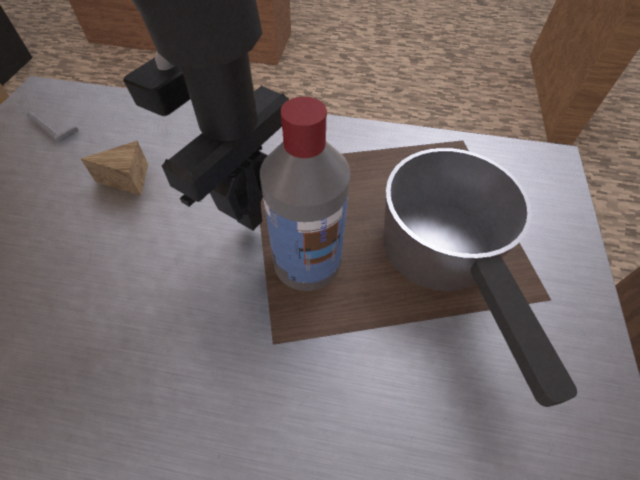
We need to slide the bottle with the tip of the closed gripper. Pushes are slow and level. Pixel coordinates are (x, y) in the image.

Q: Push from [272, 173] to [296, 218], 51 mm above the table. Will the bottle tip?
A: No
